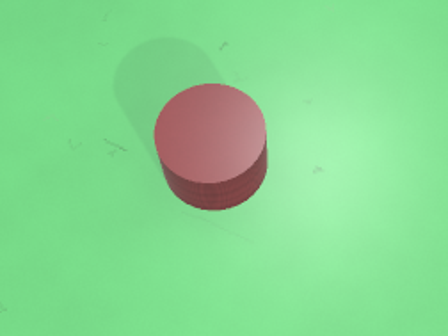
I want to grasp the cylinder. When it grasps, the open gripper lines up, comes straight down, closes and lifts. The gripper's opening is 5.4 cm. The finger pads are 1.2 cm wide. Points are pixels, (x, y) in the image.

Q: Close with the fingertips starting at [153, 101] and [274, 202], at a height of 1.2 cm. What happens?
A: It's held firmly, and lifts cleanly.
